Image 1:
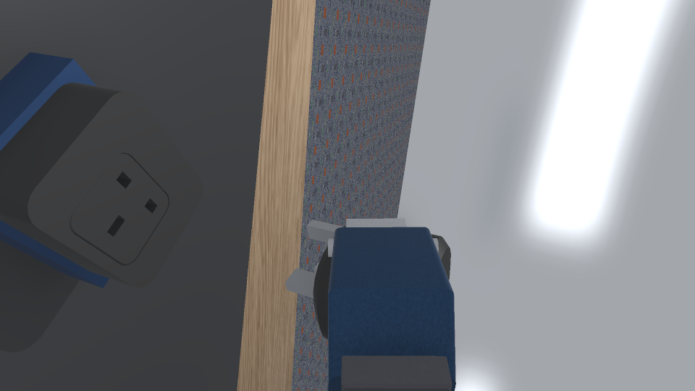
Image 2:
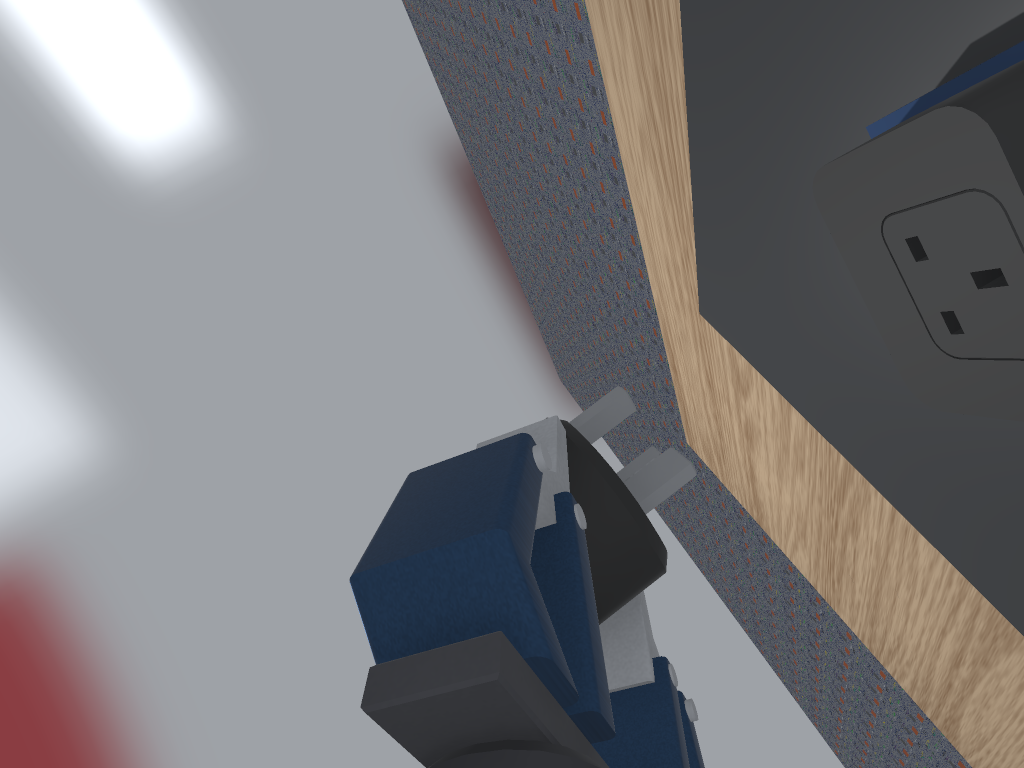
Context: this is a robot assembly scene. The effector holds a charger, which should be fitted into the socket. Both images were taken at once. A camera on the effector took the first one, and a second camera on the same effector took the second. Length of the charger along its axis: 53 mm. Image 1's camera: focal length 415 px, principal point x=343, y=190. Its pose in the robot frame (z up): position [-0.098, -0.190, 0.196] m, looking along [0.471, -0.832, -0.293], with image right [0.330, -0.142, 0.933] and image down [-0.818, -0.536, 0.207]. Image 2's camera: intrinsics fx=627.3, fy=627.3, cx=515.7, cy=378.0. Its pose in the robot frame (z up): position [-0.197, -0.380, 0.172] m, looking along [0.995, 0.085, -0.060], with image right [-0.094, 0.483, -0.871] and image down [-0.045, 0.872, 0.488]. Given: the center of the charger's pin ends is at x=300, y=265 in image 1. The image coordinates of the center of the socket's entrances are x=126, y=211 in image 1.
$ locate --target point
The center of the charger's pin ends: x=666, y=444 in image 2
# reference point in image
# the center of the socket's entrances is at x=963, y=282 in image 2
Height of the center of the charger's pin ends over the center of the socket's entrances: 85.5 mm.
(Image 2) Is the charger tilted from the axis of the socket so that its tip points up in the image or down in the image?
up
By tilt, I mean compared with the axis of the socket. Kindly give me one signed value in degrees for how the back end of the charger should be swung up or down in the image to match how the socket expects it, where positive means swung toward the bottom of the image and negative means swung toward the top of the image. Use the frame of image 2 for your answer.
-7°
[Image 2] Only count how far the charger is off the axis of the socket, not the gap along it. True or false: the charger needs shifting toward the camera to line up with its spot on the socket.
False
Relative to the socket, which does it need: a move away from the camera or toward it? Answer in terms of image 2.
away
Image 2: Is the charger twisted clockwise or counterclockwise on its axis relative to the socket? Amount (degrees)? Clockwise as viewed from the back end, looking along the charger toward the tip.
clockwise, 24°
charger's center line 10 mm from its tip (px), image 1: x=323, y=272
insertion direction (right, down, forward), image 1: [-0.93, -0.21, 0.29]
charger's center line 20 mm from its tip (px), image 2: x=600, y=495
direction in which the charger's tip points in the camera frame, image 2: [0.80, -0.59, 0.08]
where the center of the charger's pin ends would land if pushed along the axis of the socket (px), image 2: x=962, y=273
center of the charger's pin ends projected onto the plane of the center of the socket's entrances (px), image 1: x=127, y=215
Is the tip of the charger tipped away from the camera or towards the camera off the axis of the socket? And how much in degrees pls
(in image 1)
away, 7°
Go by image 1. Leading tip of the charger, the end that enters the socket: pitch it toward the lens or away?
Toward the lens
